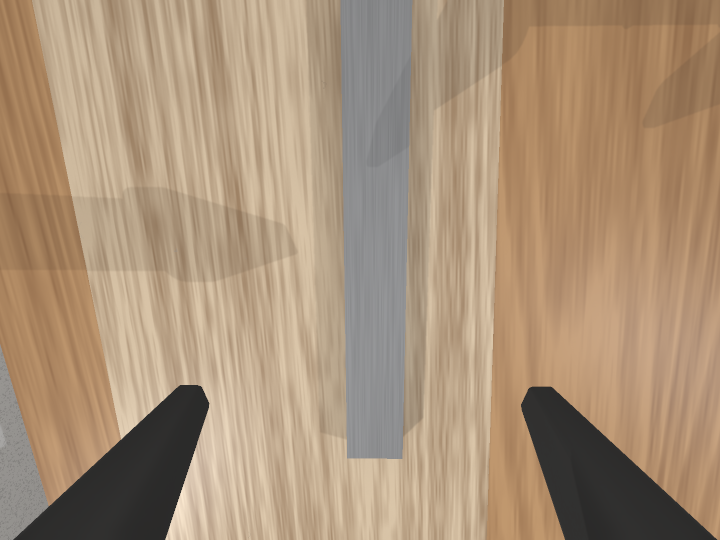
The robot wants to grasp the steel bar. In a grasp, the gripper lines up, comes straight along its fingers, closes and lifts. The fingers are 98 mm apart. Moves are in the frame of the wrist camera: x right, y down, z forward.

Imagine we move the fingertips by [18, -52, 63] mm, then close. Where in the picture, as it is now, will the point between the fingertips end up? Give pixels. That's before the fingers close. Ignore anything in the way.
[398, 242]

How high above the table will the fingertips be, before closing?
9 mm

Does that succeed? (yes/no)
yes

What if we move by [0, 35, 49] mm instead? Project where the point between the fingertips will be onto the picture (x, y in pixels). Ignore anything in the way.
[362, 434]

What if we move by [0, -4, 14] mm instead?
[363, 368]

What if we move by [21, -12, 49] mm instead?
[409, 329]

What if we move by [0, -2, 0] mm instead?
[364, 390]

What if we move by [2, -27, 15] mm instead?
[368, 302]

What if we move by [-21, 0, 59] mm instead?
[318, 351]
